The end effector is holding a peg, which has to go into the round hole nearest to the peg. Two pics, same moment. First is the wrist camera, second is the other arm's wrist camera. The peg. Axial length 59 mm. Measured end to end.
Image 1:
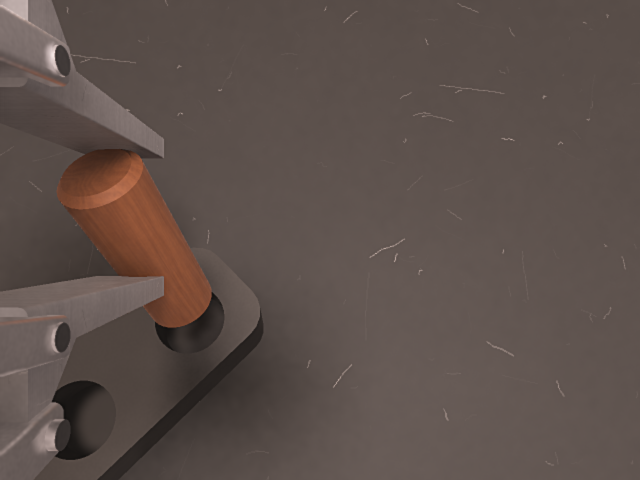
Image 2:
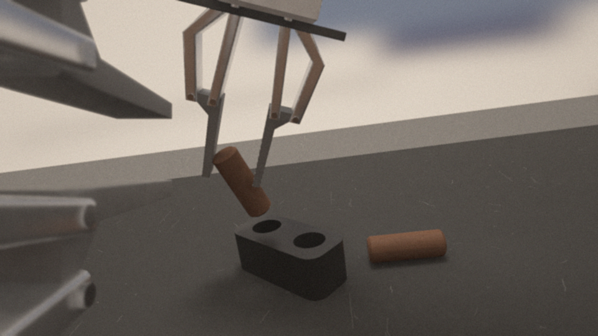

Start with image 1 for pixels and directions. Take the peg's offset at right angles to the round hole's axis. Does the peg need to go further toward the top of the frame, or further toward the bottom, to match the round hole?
Further toward the bottom

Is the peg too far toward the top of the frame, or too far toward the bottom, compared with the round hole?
Too far toward the top

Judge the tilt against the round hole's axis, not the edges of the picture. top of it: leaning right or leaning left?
left

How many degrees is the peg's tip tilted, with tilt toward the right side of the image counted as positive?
11°

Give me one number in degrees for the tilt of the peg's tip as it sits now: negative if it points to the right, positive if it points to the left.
-11°

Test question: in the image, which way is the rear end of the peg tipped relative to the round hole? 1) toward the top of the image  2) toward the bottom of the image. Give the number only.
1

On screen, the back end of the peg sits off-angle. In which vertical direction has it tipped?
Up
